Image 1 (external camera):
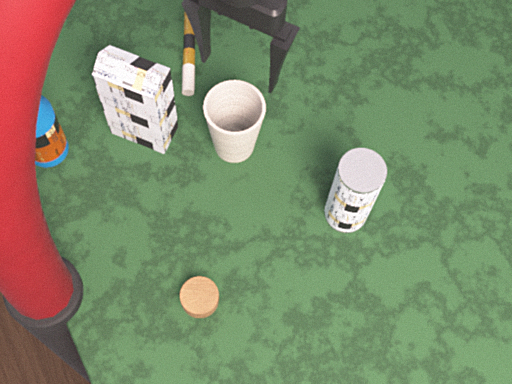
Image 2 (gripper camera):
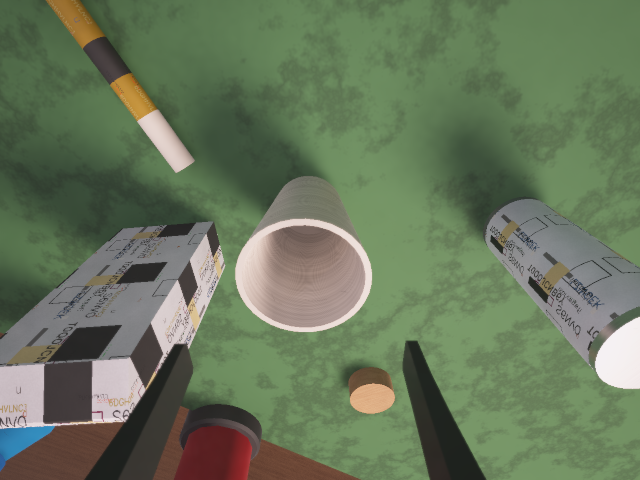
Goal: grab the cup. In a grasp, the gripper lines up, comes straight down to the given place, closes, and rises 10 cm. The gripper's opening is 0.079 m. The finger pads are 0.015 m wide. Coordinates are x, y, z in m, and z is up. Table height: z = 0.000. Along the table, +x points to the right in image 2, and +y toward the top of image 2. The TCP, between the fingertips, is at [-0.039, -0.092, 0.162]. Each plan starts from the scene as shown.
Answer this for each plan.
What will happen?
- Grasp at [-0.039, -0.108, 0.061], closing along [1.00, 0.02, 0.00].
It's held firmly, and lifts cleanly.
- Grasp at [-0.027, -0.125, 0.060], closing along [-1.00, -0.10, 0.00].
A finger hits the cup on the way in.
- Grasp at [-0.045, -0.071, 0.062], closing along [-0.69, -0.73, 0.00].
A finger hits the cup on the way in.
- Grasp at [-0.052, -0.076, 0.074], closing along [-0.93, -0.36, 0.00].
It slips out as the fingers close.
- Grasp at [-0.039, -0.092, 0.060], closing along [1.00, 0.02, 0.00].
It's held firmly, and lifts cleanly.
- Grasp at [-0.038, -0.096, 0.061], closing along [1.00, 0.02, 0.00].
It's held firmly, and lifts cleanly.
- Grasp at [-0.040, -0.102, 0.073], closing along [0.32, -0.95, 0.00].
It's held firmly, and lifts cleanly.
